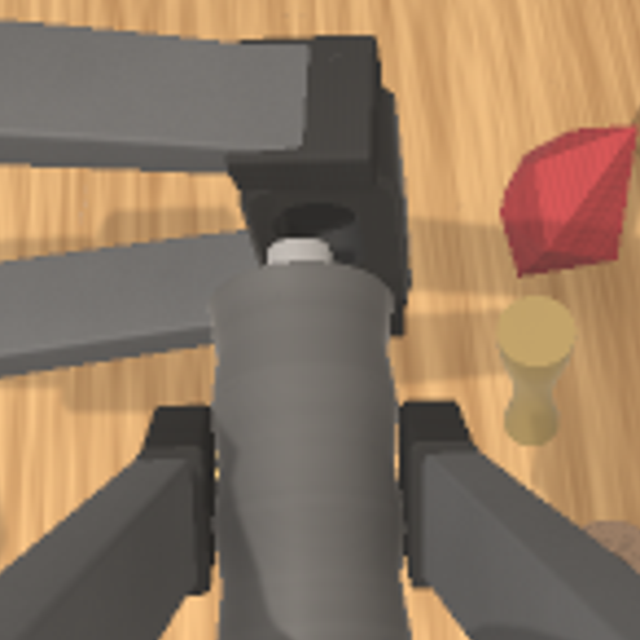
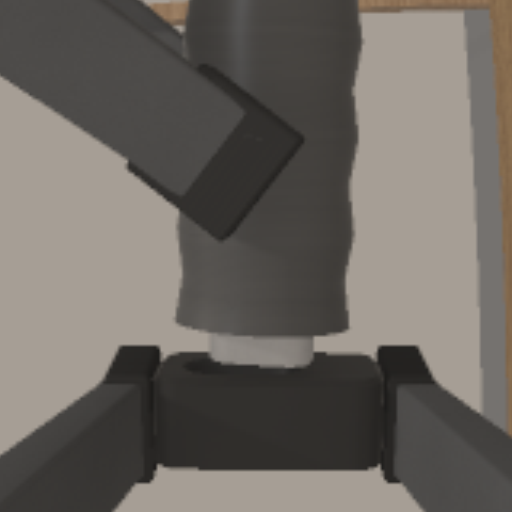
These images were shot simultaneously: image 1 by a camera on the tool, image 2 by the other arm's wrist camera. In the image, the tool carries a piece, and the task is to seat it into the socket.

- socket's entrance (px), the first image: (320,239)
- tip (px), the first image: (298,263)
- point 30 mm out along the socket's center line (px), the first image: (325,438)
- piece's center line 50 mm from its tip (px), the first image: (312,607)
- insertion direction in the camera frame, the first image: [-0.03, -0.95, 0.31]
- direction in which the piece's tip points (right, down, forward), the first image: [-0.04, -0.96, 0.28]
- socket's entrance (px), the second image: (242,366)
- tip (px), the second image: (260,360)
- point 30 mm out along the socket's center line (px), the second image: (242,196)
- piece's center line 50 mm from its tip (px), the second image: (271,68)
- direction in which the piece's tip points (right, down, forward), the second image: [-0.04, 0.97, 0.24]
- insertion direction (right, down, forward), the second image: [0.00, 0.97, 0.25]
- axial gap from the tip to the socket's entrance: 2 mm
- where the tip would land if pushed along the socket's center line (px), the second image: (260,370)
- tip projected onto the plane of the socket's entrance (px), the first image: (298,251)

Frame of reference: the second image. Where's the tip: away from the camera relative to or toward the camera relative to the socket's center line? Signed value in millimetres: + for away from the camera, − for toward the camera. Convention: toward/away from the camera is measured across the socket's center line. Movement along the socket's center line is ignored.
-4

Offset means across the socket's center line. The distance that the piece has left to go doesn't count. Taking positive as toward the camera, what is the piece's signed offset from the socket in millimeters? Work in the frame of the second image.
+4 mm

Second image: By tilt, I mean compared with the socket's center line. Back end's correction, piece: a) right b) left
b

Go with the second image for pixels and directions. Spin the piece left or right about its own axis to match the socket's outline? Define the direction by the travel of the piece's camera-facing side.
right

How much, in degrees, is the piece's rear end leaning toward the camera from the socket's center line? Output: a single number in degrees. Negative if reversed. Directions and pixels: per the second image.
-1

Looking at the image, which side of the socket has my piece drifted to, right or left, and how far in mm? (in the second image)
Right, 3 mm

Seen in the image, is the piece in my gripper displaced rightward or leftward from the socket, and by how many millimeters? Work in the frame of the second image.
Rightward, 3 mm
